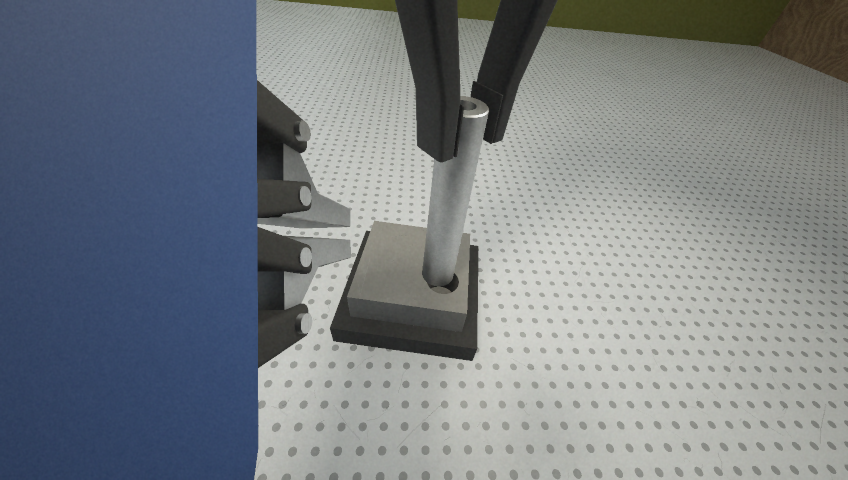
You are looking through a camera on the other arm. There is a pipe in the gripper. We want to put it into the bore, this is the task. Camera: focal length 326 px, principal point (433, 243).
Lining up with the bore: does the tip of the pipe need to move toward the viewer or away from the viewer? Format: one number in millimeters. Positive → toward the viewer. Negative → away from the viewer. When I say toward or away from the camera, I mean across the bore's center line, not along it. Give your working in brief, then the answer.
Bottom at (437, 273), bore at (442, 280)
Gap along the axis ≈ 1.6 mm
Pushed straight in, it lands at (437, 275)
Its miss has a component of 4.2 px away from the viewer
Scale that way ≈ 1.35 px/mm
Offset = 4.2 / 1.35 = 3.1 mm
Answer: 3.1

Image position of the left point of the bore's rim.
(426, 278)

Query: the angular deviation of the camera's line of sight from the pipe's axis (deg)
40°

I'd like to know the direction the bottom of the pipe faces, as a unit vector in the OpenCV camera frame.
[-0.09, 0.70, 0.71]

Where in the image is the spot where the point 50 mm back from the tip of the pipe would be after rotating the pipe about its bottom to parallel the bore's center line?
(447, 206)

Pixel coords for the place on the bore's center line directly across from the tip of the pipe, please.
(443, 278)
